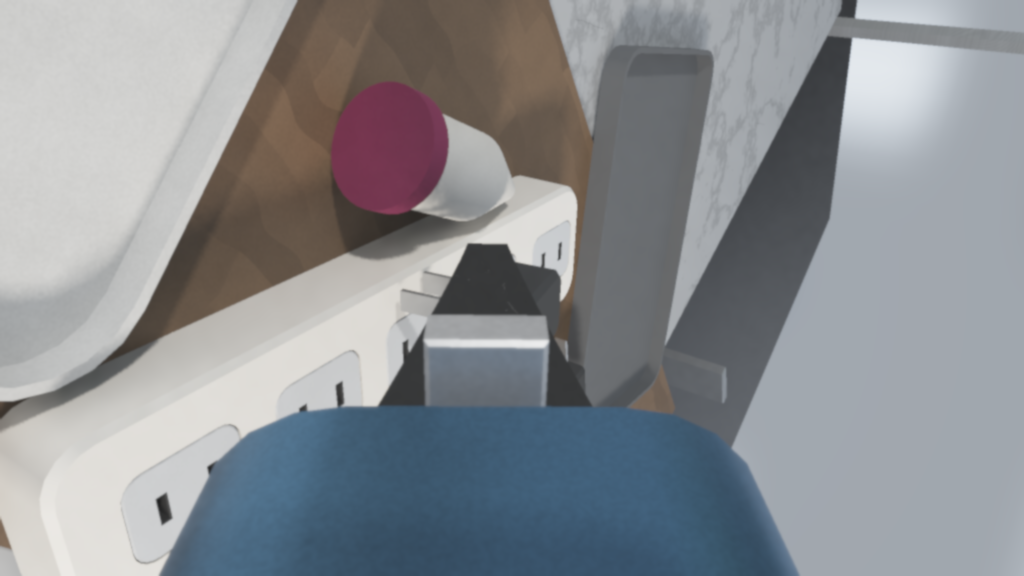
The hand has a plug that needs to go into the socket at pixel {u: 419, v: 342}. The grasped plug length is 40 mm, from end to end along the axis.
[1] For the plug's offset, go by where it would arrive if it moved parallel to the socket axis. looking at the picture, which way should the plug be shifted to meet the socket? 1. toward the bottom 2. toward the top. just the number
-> 1
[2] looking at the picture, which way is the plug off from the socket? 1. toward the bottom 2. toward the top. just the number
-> 2
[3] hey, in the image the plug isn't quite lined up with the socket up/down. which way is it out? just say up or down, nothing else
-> up
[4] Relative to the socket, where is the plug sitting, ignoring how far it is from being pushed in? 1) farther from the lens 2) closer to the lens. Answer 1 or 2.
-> 2
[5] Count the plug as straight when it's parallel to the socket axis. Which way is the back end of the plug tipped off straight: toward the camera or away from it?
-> The back end is tipped away from the camera.
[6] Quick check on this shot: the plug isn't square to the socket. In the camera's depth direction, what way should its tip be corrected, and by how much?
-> Away from the camera, 9°
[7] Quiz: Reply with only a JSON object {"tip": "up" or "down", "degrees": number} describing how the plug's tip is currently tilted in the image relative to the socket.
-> {"tip": "down", "degrees": 6}
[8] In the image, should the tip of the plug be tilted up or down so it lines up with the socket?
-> up
